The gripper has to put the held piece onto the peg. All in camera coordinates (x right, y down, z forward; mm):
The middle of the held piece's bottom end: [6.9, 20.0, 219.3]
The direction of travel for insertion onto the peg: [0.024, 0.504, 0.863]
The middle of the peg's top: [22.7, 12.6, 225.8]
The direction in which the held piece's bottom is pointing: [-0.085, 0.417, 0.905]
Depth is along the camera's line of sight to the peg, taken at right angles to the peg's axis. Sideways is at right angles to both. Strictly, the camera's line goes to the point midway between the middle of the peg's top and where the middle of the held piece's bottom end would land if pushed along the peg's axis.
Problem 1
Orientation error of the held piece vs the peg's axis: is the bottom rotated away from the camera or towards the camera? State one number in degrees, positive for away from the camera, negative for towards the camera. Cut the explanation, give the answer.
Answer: 5
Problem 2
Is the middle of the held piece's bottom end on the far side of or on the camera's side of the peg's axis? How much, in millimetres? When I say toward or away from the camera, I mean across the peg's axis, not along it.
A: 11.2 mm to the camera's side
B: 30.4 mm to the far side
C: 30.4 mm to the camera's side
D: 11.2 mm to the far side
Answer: A
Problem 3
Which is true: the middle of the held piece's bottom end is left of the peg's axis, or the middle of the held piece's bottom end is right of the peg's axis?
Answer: Left
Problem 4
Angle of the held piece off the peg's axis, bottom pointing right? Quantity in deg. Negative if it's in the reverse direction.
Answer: -7
